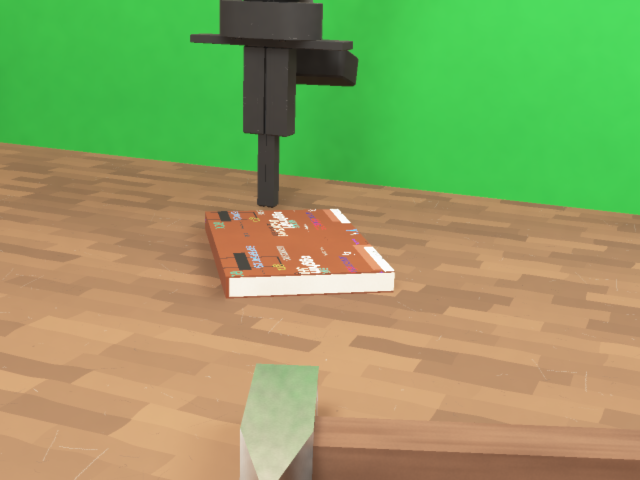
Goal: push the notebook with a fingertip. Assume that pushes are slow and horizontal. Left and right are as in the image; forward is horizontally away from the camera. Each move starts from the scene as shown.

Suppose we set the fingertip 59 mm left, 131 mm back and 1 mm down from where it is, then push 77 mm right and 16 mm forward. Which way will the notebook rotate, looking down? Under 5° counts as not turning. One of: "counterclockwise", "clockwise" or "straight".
straight

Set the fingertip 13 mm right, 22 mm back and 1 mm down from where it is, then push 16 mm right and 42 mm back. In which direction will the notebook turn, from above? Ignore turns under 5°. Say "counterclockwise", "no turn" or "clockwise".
clockwise

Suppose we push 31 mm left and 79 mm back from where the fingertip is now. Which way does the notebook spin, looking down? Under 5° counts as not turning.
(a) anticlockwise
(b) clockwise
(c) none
a

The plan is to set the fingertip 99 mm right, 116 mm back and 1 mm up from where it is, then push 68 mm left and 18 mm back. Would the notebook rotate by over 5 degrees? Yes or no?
Yes

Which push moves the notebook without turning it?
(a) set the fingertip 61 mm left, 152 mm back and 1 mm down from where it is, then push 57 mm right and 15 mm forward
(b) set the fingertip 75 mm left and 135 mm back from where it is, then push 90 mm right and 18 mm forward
(b)

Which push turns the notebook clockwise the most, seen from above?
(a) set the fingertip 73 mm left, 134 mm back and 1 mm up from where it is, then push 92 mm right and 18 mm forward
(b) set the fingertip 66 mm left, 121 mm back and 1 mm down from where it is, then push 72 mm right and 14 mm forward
(b)

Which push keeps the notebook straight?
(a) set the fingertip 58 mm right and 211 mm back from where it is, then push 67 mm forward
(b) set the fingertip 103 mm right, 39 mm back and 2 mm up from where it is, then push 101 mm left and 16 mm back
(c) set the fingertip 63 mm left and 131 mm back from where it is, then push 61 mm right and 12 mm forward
(c)

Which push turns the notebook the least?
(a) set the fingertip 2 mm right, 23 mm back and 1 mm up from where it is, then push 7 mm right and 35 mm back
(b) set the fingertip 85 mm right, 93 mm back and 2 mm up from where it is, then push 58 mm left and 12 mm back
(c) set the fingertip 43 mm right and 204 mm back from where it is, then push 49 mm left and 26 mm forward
(a)

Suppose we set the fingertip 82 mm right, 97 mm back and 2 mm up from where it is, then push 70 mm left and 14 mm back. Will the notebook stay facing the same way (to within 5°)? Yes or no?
No
